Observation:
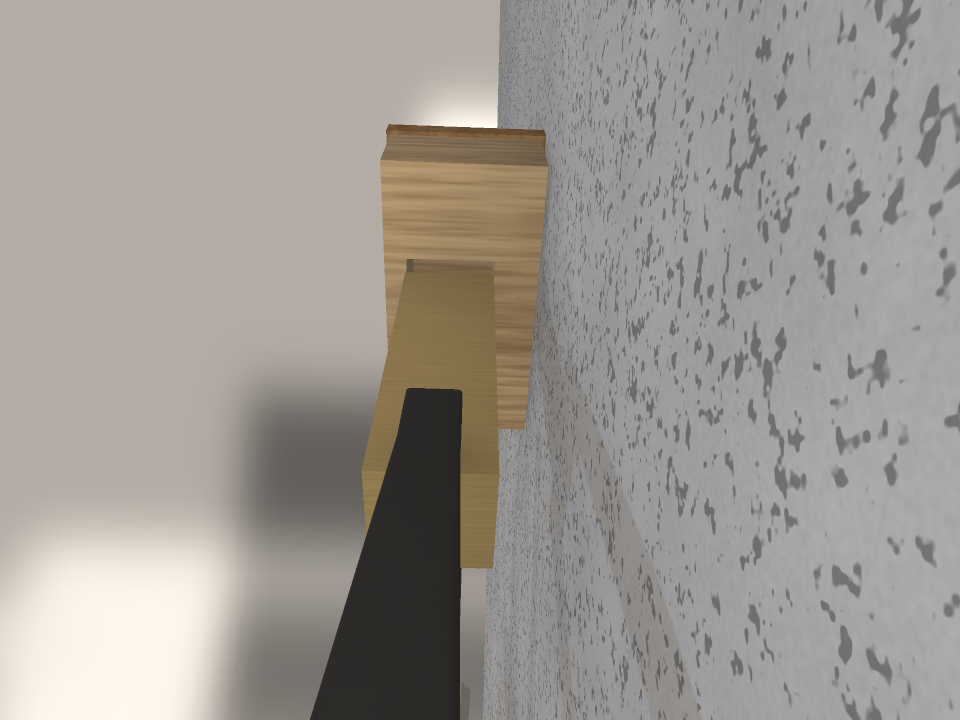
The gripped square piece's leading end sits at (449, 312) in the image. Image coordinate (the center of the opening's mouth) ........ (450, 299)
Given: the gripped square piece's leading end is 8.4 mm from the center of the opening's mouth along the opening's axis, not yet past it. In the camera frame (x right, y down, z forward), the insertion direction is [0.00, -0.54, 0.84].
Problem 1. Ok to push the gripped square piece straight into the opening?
Yes. It's lined up and straight, so push it straight in.
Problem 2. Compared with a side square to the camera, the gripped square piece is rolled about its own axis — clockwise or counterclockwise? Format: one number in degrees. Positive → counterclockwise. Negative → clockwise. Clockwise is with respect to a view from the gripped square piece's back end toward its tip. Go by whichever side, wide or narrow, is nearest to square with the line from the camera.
+4
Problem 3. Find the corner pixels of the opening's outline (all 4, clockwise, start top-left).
(406, 258), (494, 261), (490, 337), (407, 335)
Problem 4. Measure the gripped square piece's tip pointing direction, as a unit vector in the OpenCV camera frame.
[0.00, -0.54, 0.84]
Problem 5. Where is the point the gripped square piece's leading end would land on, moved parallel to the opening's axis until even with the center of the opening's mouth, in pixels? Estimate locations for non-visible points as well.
(450, 299)
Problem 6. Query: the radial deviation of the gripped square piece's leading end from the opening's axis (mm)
0 mm
